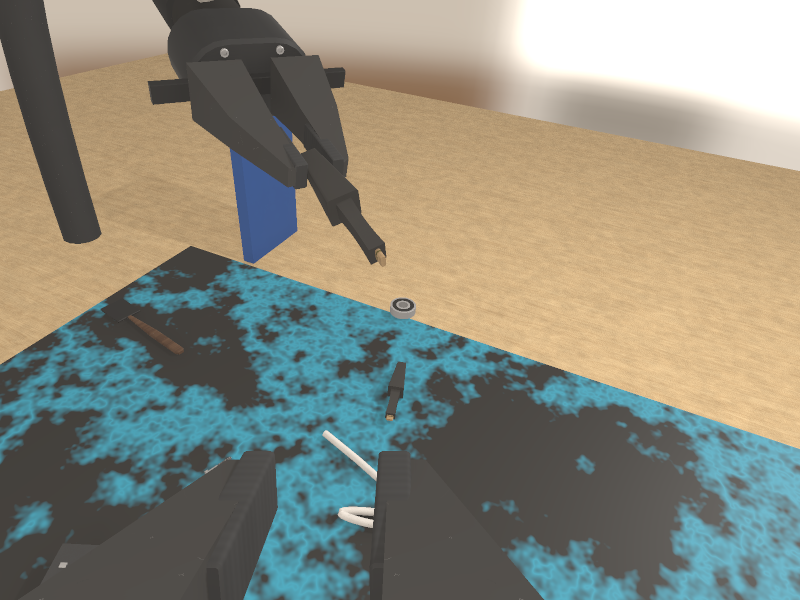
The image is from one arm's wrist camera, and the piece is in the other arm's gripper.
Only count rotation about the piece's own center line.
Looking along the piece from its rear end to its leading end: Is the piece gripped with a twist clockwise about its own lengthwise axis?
Yes
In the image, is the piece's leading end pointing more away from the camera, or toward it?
Toward
